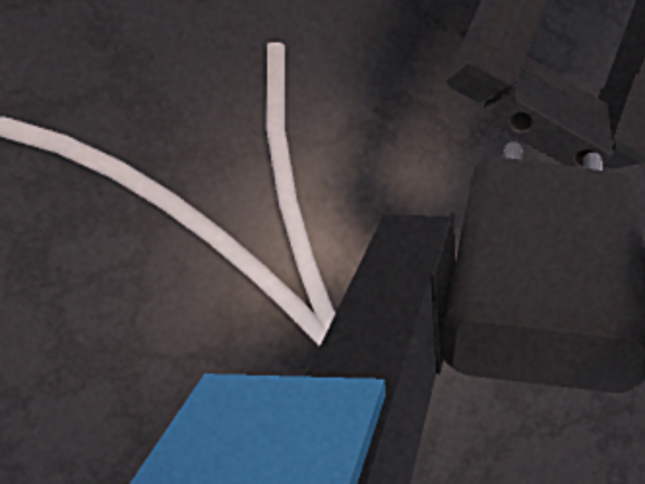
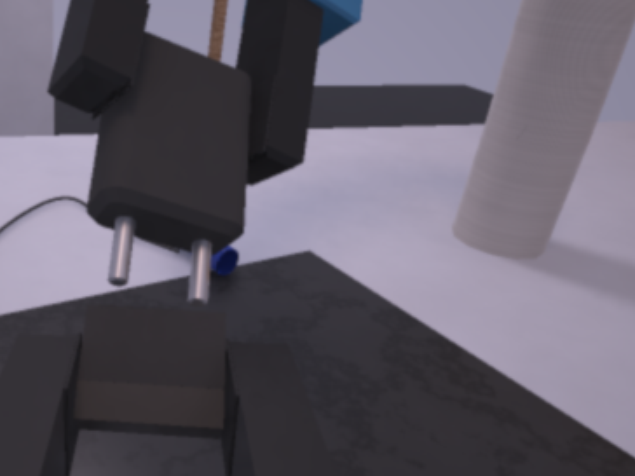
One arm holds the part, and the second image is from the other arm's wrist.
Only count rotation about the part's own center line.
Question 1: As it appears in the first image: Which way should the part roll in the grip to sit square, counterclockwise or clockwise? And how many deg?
counterclockwise, 7.4°
